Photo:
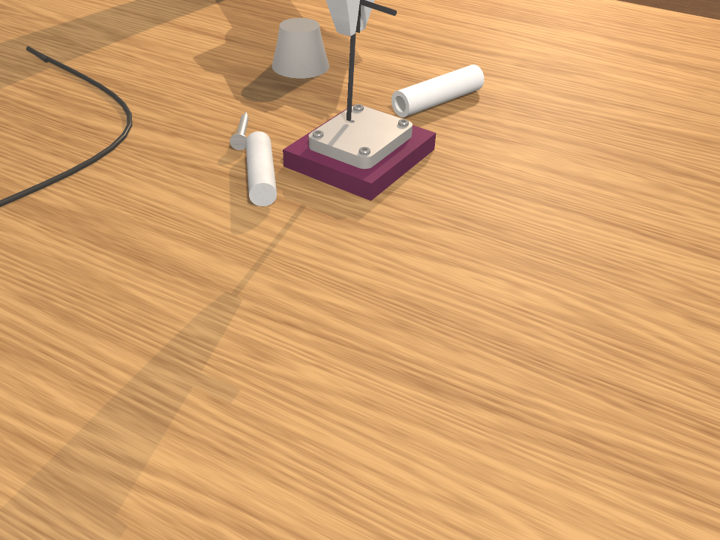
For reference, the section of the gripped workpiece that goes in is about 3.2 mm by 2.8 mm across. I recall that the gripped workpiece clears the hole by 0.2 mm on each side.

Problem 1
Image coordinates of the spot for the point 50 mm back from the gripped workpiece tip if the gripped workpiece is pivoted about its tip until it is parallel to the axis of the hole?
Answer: x=349, y=38
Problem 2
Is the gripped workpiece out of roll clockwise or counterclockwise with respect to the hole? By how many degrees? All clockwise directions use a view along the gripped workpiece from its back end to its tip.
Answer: Unclear from this view: somewhere between 27° clockwise and 59° counterclockwise. I'd look again from closer, or from another side.
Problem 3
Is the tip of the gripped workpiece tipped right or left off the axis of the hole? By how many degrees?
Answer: left, 2°
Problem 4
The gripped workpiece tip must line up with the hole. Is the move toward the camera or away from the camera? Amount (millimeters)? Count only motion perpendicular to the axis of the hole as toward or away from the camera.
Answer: away, 1.6 mm
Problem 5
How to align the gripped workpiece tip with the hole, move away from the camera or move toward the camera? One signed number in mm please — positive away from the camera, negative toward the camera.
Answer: 1.6
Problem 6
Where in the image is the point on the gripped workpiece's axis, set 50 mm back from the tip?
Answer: x=352, y=40
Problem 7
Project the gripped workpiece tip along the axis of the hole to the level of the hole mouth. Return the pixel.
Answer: x=348, y=122
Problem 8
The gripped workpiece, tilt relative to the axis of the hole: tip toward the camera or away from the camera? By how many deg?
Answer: away, 3°
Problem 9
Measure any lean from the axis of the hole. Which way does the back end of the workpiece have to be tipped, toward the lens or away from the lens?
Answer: Away from the lens
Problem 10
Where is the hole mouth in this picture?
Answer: x=351, y=121
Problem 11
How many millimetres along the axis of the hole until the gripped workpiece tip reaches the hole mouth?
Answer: 1.9 mm
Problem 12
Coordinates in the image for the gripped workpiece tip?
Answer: x=348, y=119
